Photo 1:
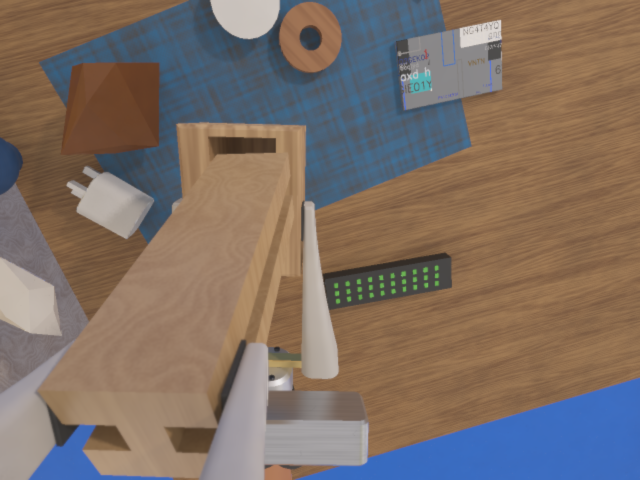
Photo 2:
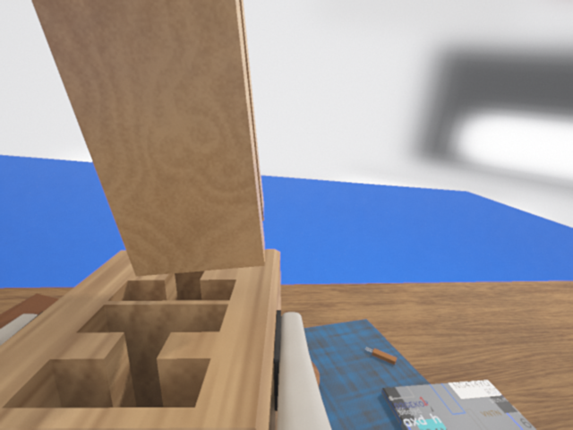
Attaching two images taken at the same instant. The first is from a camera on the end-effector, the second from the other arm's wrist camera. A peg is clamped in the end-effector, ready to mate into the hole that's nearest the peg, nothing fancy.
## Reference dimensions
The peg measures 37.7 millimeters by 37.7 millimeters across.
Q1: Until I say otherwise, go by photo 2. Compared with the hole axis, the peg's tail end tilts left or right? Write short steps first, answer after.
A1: Tip at [209, 234]
50 mm back along its center line: [176, 78]
If it were straight, that would be at [196, 76]
The difference has a component of 21.0 px left
At about 3.69 px/mm, that's 21.0 / 3.69 = 5.7 mm
Its tail end leans asin(5.7 / 50) = 7° that way, so its tip points right
Answer: Left
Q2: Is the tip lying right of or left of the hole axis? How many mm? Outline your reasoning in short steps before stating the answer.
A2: Tip at [209, 234], hole at [186, 273]
Gap along the axis ≈ 17.2 mm
Pushed straight in, it lands at [212, 280]
Its miss has a component of 25.5 px right
Scale that way ≈ 2.86 px/mm
Offset = 25.5 / 2.86 = 8.9 mm
Answer: Right, 8.9 mm
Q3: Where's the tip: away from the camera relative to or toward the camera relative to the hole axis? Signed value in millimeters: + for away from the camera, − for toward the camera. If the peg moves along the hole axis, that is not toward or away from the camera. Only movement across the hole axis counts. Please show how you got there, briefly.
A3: Photo 2: tip at [209, 234], hole at [186, 273]
Photo 1: tip at [257, 186], hole at [243, 171]
Let g be the gap along the axis, d the offset away from photo 2's camera, and s the offset to the right in photo 2
s ≈ 8.9 mm
In photo 2 it looks 12.0 mm out along the axis: 0.91 g + 0.42 d - 0.02 s = 12.0
In photo 1 it looks 10.8 mm across the axis (down is positive): -0.95 d + 0.31 s = 10.8
Solving: g = 17.3 mm, d = -8.5 mm
Answer: -8.5
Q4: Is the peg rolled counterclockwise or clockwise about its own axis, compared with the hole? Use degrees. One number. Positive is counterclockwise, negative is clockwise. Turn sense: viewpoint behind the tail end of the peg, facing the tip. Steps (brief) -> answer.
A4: Across its tip, its midline runs from [153, 238] to [264, 230]
Matched to the hole, that would run from [154, 236] to [264, 232]
So it's rolled about 4° counterclockwise
Answer: 4
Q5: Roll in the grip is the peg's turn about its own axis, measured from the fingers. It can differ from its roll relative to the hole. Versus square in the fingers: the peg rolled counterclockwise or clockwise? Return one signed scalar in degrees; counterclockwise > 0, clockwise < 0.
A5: 4
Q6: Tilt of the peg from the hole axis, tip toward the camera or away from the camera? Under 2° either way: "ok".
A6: Away
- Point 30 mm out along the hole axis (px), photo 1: [231, 179]
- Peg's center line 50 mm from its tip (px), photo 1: [235, 236]
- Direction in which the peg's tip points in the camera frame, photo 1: [0.05, -0.56, 0.83]
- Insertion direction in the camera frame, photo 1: [0.01, -0.31, 0.95]
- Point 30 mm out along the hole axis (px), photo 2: [178, 194]
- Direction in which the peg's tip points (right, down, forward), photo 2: [0.05, 0.85, 0.53]
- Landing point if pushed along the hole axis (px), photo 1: [262, 181]
